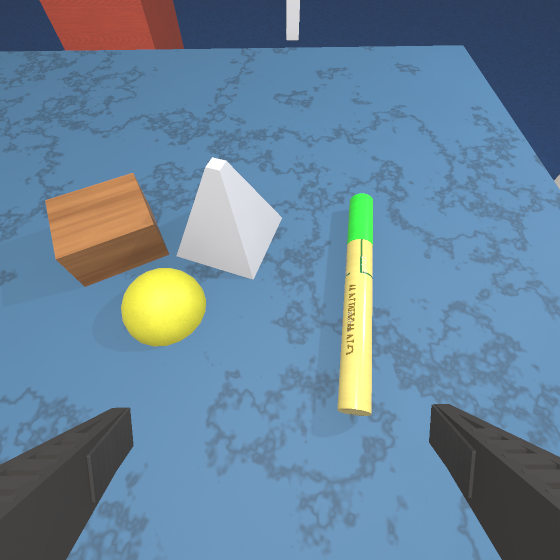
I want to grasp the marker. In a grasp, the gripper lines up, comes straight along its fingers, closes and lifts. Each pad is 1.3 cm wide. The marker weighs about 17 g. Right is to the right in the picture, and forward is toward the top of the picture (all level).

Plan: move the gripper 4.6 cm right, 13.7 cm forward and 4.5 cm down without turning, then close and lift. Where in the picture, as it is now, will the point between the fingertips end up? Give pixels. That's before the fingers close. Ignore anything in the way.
(352, 202)

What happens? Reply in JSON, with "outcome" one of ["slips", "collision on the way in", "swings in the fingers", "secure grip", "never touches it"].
{"outcome": "never touches it"}
